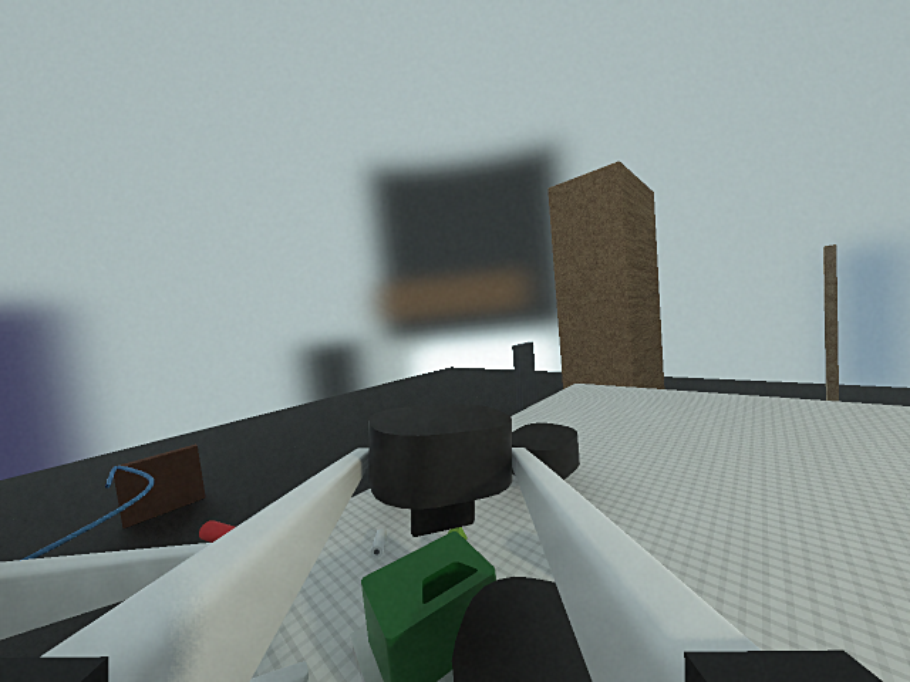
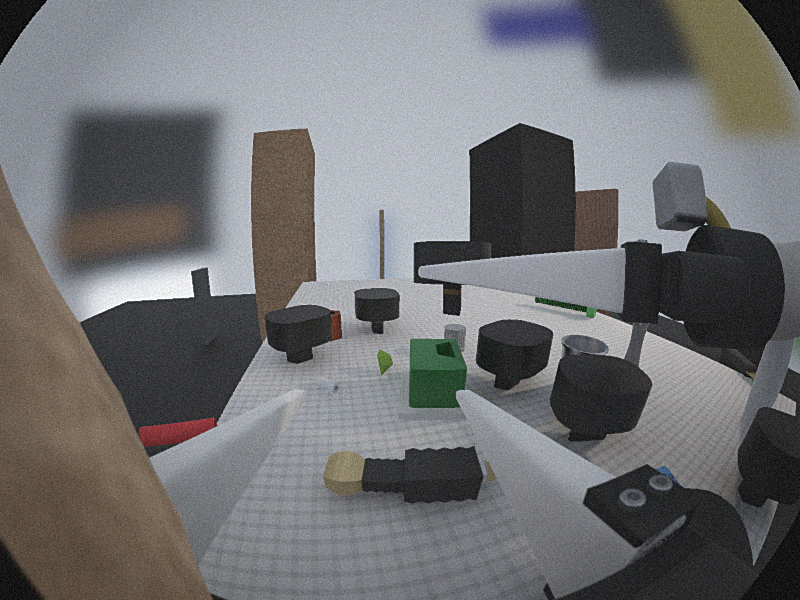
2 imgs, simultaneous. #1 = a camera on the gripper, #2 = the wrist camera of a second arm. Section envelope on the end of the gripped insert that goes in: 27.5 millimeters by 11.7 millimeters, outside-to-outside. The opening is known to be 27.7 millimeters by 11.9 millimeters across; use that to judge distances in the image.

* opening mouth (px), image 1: (445, 578)
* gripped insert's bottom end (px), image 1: (440, 523)
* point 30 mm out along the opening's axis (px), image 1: (438, 513)
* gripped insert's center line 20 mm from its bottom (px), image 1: (440, 476)
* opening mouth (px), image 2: (444, 349)
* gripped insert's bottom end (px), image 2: (452, 312)
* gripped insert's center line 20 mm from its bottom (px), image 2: (452, 282)
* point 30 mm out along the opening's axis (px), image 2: (447, 308)
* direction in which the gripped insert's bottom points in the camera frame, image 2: [0.00, 0.99, 0.12]
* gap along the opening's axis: 27.8 mm
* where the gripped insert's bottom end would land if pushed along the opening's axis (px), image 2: (449, 350)
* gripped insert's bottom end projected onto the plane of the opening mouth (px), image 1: (446, 585)
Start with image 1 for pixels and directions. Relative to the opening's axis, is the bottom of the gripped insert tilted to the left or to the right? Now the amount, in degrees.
6° left
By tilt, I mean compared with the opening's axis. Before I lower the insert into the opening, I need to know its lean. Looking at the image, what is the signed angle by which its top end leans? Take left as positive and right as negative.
-6°
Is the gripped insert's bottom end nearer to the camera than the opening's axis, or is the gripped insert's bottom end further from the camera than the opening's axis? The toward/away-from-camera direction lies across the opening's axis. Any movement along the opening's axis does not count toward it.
nearer
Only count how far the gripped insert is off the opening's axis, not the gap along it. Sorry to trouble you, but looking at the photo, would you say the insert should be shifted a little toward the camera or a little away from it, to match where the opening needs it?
away
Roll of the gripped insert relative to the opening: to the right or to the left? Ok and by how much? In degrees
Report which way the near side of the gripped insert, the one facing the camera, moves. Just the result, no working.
12° left
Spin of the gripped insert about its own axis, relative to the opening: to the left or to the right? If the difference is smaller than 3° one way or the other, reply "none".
left
